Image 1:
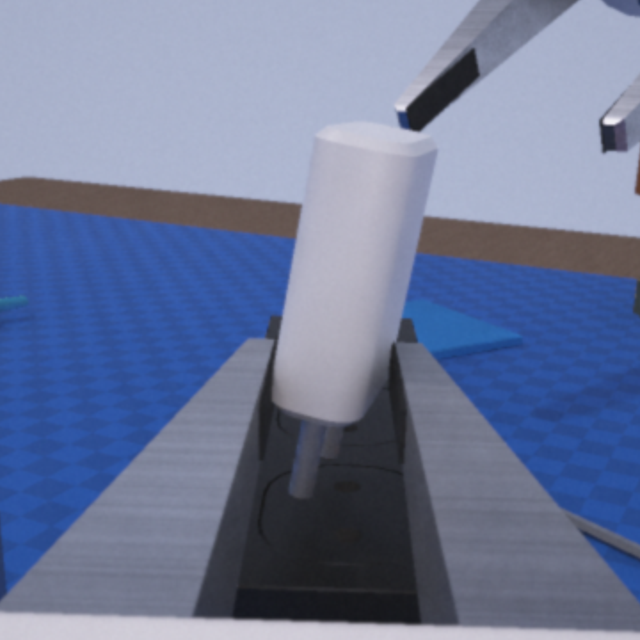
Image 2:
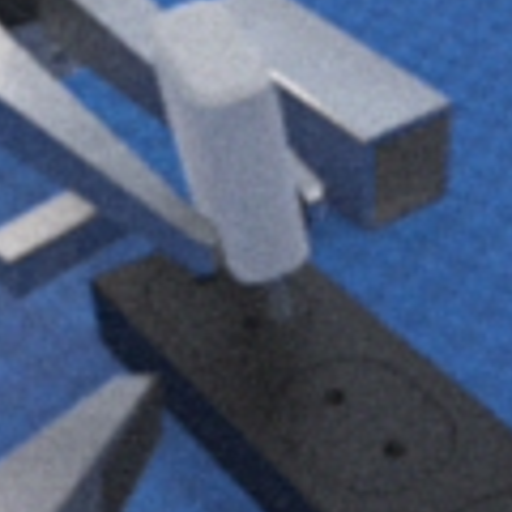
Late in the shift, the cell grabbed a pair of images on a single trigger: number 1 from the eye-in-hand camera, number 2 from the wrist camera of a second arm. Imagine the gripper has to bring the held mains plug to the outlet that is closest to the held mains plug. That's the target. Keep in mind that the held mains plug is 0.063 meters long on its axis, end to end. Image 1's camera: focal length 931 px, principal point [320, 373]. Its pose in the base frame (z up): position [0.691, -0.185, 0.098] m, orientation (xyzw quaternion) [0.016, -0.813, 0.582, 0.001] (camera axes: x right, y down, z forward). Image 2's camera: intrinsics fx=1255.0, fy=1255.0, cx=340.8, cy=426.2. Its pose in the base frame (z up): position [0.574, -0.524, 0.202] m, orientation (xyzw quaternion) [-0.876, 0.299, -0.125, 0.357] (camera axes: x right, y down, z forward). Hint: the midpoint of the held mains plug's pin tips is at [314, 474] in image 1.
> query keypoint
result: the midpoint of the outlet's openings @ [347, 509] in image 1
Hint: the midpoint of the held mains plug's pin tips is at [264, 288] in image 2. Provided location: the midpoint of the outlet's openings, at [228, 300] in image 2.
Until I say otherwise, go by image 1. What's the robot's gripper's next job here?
Swing the held mains plug's top 9° left, pivoting on its tip. Roll it 14° counterclockwise, as seen from its top. Move the held mains plug 6.1 mm right and 5.5 mm toward the camera. Then guide it straight in.
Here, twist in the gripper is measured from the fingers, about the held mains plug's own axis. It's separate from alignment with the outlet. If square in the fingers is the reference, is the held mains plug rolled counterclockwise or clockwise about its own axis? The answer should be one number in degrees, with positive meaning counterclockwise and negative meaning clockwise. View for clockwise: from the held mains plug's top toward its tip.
-14
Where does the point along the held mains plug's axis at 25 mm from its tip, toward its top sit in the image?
[339, 348]
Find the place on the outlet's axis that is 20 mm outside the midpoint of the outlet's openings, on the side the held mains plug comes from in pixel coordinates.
[350, 406]
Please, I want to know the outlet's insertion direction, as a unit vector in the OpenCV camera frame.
[-0.02, 0.95, 0.32]
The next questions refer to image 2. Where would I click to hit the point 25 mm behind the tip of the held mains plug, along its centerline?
[243, 202]
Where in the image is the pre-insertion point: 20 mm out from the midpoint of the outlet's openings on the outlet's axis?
[223, 228]
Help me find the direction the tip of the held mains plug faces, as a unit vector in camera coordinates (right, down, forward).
[0.13, 0.63, 0.77]
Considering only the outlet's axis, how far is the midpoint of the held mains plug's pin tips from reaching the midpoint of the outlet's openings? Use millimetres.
4.1 mm
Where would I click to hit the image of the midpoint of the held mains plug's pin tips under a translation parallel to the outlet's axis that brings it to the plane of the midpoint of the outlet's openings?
[265, 302]
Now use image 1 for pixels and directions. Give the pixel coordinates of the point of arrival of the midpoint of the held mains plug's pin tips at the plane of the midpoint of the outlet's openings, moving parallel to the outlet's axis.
[313, 494]
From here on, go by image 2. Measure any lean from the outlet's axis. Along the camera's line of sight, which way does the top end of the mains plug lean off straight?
Toward the camera
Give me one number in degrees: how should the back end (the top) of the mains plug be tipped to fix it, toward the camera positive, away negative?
-5°
